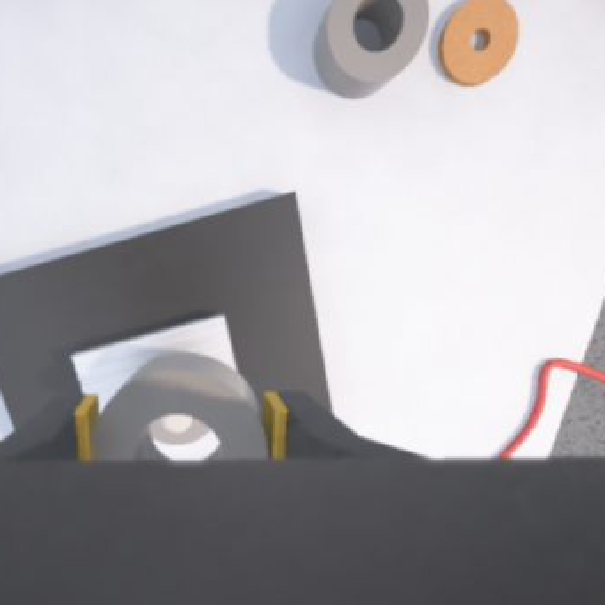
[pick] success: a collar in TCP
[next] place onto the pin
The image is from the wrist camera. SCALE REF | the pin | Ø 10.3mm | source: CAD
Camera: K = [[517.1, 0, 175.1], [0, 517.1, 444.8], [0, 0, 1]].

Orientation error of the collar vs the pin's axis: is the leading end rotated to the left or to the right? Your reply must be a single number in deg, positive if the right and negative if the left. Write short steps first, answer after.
Leading end at (186, 427)
20 mm back along its center line: (178, 456)
If it were straight, that would be at (187, 457)
The difference has a component of 9.2 px to the left
At about 5.12 px/mm, that's 9.2 / 5.12 = 1.8 mm
Its back end leans asin(1.8 / 20) = 5° that way, so its leading end points to the right
Answer: 5
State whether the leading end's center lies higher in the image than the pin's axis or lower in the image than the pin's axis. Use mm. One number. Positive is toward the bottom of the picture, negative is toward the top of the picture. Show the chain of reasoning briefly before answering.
Leading end at (186, 427), pin at (176, 419)
Gap along the axis ≈ 54.9 mm
Pushed straight on, it lands at (184, 377)
Its miss has a component of 41.9 px toward the top of the picture
Scale that way ≈ 2.89 px/mm
Offset = 41.9 / 2.89 = 14.5 mm
Answer: -14.5
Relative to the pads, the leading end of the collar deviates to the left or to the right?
Right
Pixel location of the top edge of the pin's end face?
(176, 409)
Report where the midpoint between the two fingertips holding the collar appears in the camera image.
(181, 439)
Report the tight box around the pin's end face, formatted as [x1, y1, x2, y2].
[165, 409, 187, 430]
